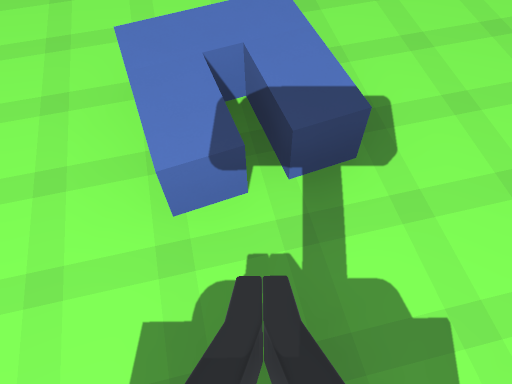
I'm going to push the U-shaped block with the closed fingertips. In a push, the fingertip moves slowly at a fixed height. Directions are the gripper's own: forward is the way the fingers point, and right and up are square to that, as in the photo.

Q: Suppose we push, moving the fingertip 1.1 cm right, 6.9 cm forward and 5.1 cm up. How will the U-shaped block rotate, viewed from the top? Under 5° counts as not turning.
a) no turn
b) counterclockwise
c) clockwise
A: b

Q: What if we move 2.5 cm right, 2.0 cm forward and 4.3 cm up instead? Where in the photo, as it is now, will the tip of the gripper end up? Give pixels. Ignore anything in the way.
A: [341, 136]
